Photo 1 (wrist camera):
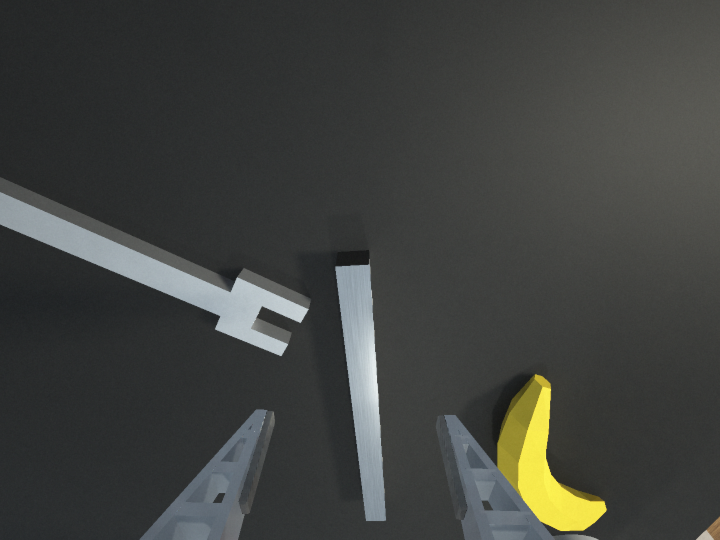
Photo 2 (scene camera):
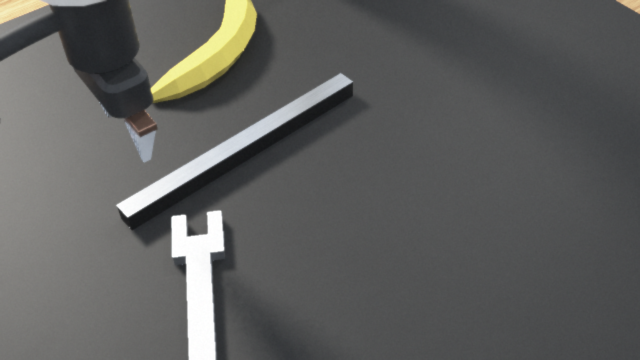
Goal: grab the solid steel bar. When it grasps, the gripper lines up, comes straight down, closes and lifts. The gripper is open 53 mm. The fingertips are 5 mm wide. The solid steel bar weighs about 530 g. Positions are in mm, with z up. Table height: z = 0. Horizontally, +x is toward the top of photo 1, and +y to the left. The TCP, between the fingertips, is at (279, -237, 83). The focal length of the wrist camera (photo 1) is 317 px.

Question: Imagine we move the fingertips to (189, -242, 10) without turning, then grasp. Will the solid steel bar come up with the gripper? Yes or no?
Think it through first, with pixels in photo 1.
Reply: Open fingertips: (325, 409) and (405, 411)
Their height above the table: 10 mm
Way in: clear.
The fingers overlap it by 7 mm from their tips.
Width at the pads: 16 mm
Once gripped, the pads press on it about 5° from head-on.
Weight: about 530 g
Center of mass: (367, 416), 7 mm horizontally from the middle of where it's gripped
The pads can hold that.
Answer: Yes

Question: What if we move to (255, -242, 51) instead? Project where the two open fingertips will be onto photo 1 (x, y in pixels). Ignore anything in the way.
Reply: (308, 389) and (425, 392)

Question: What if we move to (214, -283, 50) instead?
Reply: (395, 444) and (498, 447)

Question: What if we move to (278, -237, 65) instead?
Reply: (287, 375) and (426, 379)

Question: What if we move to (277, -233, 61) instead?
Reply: (279, 367) and (413, 371)
